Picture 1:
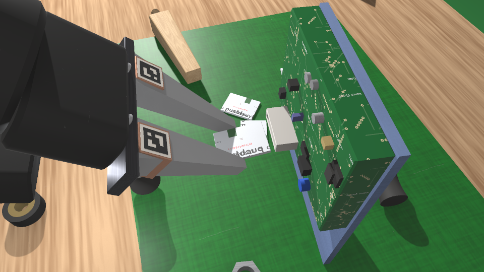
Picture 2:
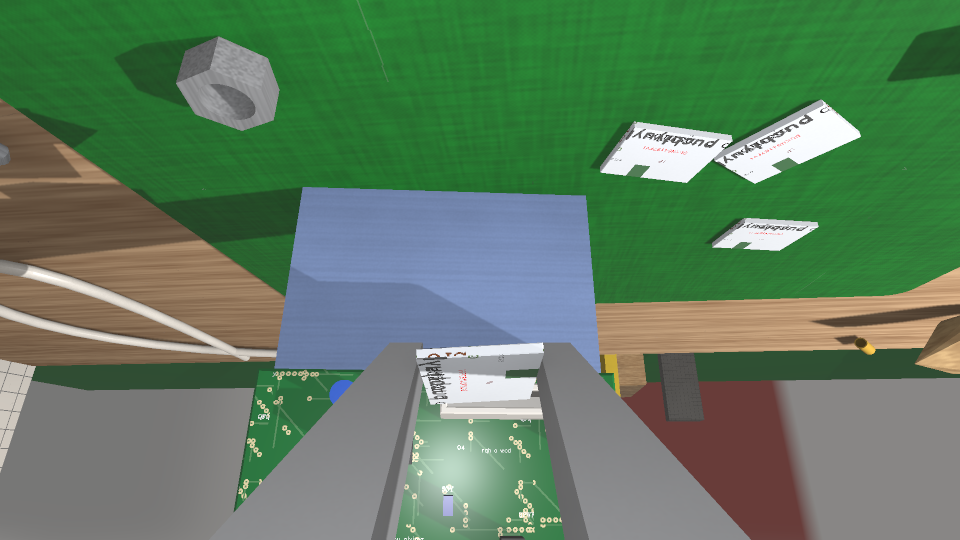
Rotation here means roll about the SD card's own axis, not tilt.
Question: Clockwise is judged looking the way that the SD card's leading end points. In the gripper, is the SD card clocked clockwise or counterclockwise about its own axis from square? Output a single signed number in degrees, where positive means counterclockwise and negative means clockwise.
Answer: 3
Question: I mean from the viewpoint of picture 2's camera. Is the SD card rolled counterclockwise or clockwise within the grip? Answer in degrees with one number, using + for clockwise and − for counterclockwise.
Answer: -3
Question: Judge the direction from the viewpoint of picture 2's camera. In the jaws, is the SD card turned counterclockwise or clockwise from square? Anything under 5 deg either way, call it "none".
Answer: none
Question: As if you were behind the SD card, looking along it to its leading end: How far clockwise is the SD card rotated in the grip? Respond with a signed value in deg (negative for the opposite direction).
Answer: -3
